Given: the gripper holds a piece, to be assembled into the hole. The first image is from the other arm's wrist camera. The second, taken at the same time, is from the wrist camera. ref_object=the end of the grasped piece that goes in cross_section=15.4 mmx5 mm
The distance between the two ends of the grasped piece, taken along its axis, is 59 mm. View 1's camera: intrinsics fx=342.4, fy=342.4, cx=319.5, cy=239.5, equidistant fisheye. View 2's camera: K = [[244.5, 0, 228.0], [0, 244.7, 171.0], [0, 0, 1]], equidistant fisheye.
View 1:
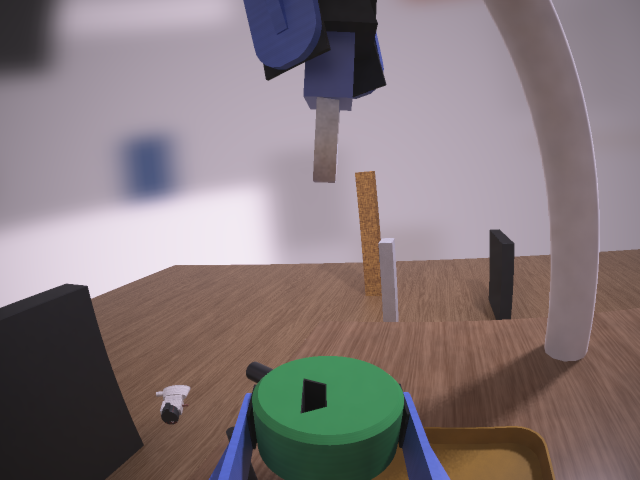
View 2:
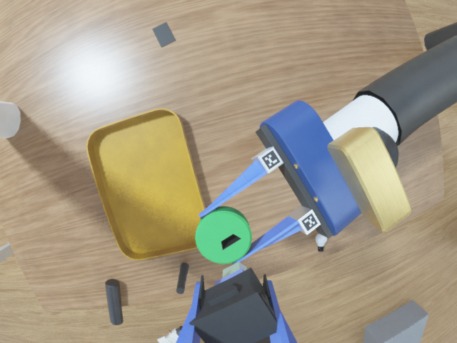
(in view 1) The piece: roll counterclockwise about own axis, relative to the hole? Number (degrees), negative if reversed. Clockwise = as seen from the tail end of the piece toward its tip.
-4
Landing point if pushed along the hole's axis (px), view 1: (324, 401)
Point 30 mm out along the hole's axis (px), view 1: (313, 305)
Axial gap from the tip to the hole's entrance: 63.4 mm
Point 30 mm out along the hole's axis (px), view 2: (230, 254)
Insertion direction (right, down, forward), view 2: [-0.01, -0.06, 1.00]
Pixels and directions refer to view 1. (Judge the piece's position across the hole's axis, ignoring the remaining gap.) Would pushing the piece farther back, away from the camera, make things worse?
No
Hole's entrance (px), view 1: (314, 394)
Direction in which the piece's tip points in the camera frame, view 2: [0.00, 0.00, 1.00]
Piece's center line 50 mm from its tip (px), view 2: (235, 315)
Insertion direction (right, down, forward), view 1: [0.00, 0.99, 0.17]
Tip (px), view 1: (325, 181)
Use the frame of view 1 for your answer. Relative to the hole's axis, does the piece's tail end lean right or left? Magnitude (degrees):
Right, 3°
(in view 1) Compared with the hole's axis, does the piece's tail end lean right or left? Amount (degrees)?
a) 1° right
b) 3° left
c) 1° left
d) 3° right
d
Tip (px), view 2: (232, 269)
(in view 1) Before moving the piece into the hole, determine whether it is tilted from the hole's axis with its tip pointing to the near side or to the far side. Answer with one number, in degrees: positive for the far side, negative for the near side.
1
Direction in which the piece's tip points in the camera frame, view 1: [-0.05, 0.98, 0.19]
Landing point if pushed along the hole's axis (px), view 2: (230, 236)
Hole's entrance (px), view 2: (229, 241)
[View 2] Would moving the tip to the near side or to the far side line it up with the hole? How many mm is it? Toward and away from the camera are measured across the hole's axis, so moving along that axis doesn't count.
Far side, 4.5 mm
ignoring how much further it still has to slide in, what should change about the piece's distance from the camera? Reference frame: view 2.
make it farther
